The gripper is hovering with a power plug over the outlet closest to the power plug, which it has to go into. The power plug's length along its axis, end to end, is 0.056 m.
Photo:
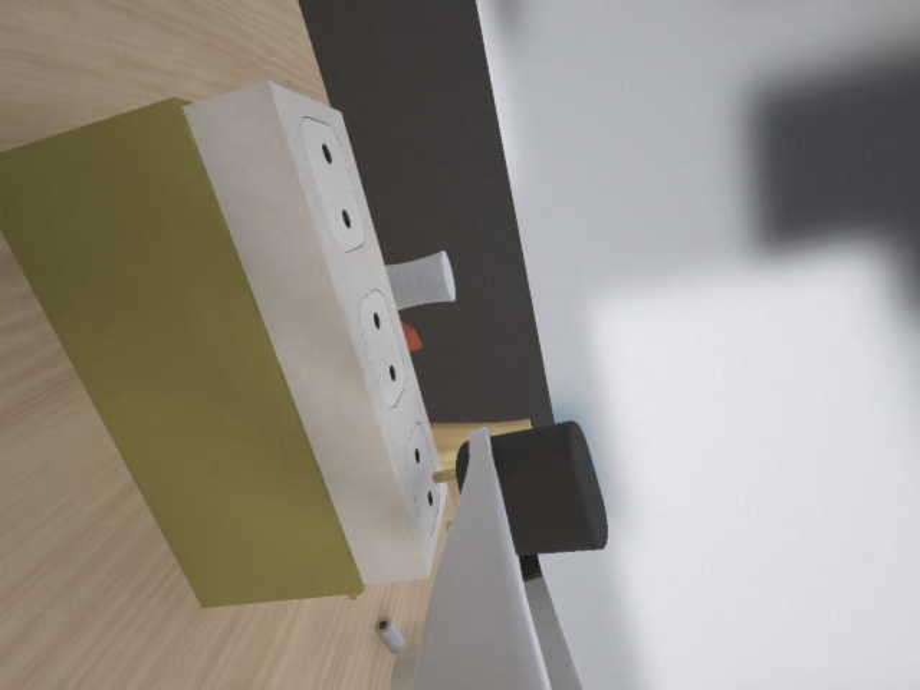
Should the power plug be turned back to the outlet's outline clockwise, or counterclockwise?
counterclockwise

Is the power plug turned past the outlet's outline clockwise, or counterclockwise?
clockwise

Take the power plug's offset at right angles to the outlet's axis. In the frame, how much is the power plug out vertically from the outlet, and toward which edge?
10 mm, toward the bottom edge

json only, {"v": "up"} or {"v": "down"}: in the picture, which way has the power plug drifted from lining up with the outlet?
{"v": "down"}

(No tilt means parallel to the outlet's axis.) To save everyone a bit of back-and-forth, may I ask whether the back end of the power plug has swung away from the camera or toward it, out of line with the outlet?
Toward

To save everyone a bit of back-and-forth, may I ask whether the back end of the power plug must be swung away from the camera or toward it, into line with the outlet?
Away

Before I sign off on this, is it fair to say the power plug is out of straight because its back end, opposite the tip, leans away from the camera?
No

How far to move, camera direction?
6 mm toward the camera.

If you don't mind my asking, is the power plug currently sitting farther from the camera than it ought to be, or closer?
farther

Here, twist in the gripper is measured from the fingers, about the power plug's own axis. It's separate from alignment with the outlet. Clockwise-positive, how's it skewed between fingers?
+18°

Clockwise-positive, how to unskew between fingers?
-18°
